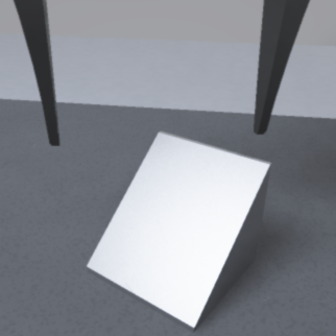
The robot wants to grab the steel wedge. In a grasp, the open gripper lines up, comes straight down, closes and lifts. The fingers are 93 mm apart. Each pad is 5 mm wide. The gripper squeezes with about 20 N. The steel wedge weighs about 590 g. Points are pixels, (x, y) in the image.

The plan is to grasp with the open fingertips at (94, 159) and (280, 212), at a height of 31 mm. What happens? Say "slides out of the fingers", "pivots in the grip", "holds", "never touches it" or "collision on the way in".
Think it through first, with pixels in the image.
Way in: clear.
The fingers overlap it by 17 mm from their tips.
Width at the pads: 54 mm
Once gripped, the pads press on it head-on.
Weight: about 590 g
Center of mass: (184, 226), 11 mm horizontally from the middle of where it's gripped
The pads can hold that.
Answer: holds
